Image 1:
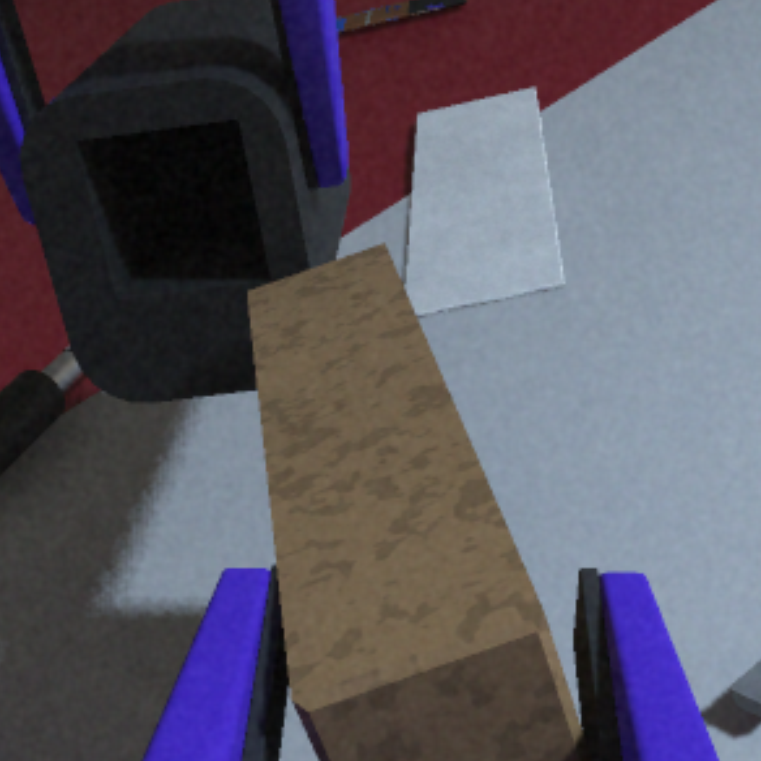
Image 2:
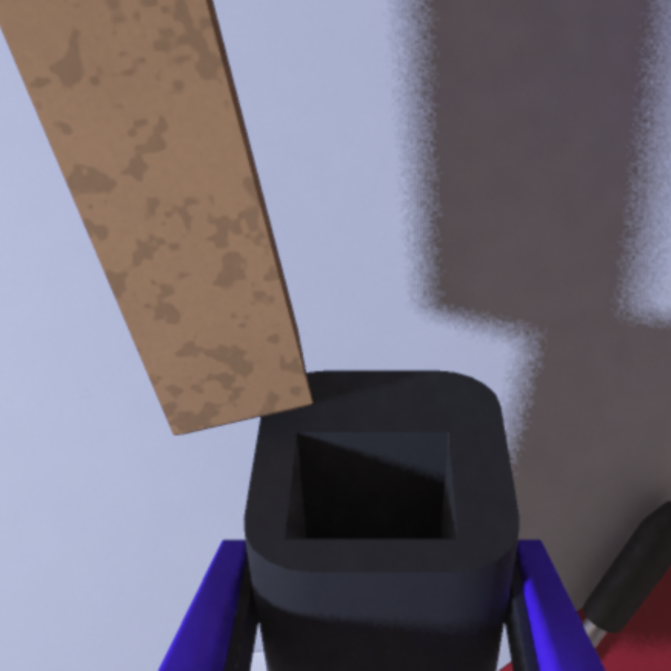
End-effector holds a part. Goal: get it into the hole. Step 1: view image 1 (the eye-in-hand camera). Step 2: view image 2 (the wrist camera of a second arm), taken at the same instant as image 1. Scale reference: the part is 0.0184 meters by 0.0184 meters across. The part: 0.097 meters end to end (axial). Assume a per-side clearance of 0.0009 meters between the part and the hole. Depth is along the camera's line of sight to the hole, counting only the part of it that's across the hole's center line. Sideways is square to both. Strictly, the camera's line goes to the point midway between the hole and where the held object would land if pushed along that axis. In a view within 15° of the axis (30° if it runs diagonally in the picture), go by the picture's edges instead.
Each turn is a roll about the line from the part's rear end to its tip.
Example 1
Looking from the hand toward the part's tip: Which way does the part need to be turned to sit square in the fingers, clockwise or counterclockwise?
Clockwise
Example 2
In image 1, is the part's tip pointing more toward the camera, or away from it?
Away
